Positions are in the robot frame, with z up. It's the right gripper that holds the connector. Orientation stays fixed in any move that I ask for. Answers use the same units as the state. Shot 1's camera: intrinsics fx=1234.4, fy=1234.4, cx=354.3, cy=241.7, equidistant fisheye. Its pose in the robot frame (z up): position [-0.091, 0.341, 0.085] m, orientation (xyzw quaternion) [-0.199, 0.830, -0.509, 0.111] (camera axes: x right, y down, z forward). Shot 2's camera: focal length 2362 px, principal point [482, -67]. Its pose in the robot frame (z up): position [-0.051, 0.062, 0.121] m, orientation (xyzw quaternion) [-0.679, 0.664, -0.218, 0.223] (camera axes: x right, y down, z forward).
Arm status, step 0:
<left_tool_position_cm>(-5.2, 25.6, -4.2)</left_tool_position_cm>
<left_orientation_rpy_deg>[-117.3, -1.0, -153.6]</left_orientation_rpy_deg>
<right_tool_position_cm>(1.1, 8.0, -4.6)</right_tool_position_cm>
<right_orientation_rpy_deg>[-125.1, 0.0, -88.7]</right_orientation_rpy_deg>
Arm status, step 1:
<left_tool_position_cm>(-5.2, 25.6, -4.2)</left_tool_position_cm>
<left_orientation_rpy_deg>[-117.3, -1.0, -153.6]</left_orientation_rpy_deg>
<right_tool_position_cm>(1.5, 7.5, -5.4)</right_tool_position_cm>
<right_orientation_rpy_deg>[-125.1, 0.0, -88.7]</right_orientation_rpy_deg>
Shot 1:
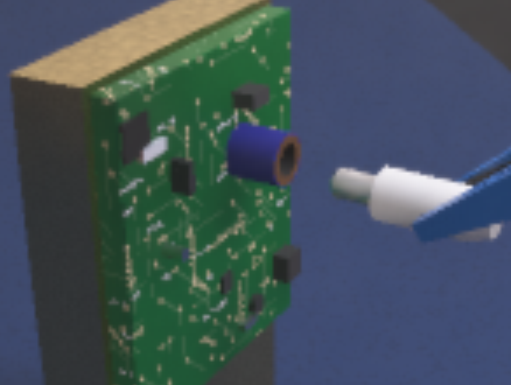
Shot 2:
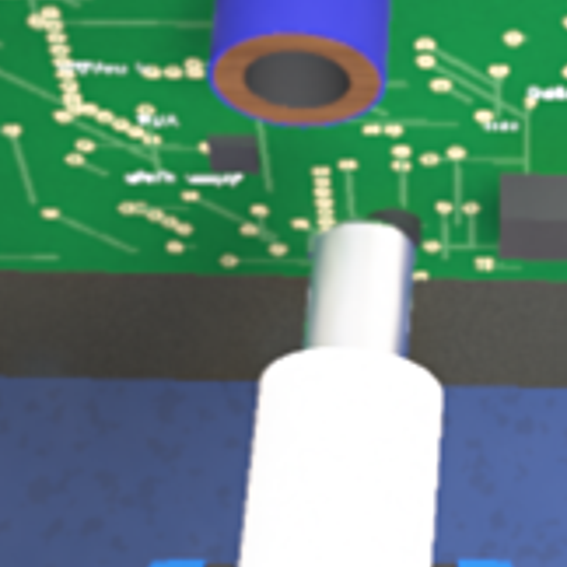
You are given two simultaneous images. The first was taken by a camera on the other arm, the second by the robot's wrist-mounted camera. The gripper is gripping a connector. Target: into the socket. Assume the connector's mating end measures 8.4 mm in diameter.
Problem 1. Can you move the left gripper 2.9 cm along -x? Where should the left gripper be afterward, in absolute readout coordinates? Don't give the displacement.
(-8.1, 25.6, -4.2)

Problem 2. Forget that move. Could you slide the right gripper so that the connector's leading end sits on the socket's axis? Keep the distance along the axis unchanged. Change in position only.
(0.0, 0.6, 0.6)
